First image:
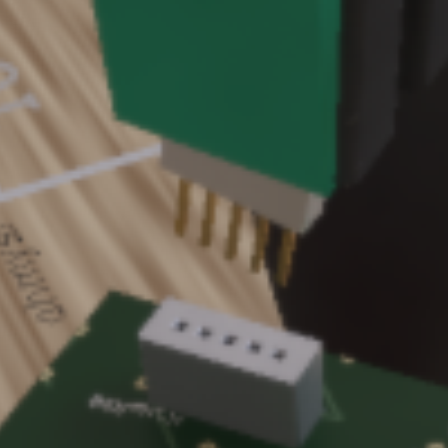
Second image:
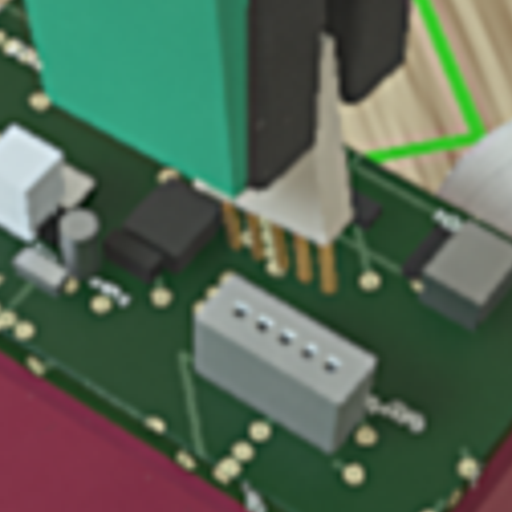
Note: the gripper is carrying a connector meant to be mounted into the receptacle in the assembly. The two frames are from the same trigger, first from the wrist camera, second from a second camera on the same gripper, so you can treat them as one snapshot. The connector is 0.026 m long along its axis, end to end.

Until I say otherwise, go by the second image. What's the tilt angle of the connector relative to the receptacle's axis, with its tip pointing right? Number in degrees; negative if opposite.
10
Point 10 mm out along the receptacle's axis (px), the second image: [291, 268]
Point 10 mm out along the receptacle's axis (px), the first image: [221, 251]
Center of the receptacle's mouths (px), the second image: [285, 338]
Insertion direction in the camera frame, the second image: [-0.03, 0.42, 0.91]
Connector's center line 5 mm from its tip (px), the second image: [276, 224]
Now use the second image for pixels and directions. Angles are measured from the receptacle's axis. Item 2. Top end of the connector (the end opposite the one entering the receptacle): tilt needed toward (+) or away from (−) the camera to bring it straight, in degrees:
5°
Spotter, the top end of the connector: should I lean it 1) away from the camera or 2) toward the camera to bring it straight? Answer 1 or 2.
2
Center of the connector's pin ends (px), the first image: [230, 257]
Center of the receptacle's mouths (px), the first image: [229, 339]
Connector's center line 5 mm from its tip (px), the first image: [236, 213]
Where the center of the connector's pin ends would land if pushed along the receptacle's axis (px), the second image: [277, 333]
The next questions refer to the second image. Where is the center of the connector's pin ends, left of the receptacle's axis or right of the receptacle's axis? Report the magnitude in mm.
Left, 0.8 mm
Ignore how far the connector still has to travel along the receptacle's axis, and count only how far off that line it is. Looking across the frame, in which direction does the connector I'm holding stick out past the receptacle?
To the left.
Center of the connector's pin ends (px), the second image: [282, 266]
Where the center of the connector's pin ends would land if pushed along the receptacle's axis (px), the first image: [237, 341]
